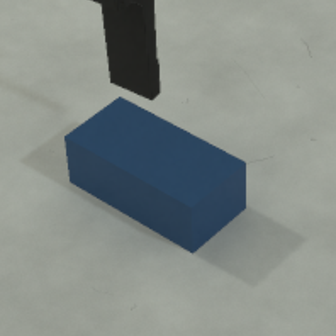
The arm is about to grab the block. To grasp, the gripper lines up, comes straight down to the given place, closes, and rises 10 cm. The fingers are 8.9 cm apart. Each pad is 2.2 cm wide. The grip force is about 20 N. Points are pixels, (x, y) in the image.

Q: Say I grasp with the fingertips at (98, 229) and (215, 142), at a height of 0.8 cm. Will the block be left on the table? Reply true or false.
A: false
